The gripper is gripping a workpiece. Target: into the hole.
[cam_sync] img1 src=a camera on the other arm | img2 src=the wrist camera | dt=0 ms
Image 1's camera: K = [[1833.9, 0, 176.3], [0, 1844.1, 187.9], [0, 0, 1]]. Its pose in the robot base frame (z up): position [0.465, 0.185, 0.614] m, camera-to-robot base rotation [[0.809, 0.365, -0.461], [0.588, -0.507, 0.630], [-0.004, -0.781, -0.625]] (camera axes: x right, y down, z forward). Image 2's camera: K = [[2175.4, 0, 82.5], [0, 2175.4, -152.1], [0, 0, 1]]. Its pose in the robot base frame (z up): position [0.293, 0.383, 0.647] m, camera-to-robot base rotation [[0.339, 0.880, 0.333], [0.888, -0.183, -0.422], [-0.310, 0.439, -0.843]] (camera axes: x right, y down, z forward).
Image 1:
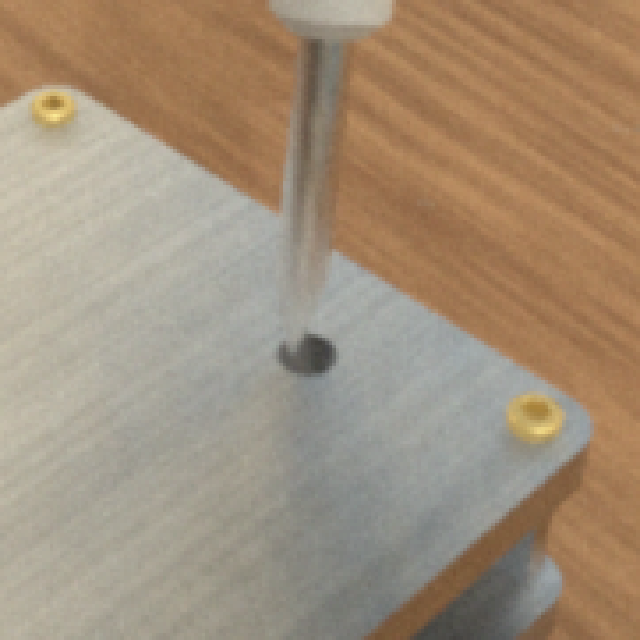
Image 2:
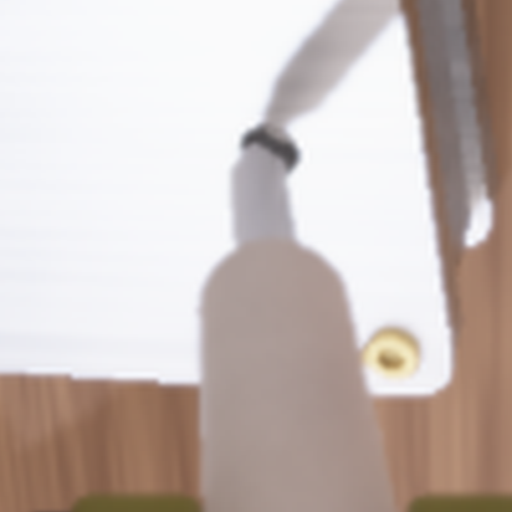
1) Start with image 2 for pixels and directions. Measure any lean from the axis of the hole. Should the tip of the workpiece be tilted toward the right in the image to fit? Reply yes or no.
yes

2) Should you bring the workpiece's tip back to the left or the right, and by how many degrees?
The right, 10.5°

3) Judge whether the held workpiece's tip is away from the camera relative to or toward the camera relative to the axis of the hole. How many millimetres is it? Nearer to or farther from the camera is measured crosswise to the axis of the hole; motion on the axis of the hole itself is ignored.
Toward, 0.1 mm

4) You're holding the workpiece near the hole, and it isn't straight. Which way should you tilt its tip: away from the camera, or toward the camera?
toward

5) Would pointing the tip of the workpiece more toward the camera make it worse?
No
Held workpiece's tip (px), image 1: (293, 354)
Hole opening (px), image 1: (307, 354)
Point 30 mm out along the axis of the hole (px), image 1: (320, 124)
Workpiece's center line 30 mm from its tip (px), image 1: (322, 75)
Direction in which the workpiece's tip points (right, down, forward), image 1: [-0.08, 0.95, 0.30]
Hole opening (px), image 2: (269, 151)
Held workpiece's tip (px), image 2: (253, 146)
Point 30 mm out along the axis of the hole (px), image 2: (183, 352)
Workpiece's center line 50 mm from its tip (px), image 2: (283, 389)
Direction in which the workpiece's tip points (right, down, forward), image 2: [0.03, -0.22, 0.98]
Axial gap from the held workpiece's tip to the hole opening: 0.4 mm
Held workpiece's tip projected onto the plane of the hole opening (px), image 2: (254, 144)
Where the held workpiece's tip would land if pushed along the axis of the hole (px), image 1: (293, 356)

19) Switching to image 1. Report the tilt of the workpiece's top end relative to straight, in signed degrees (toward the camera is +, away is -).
-21.7°
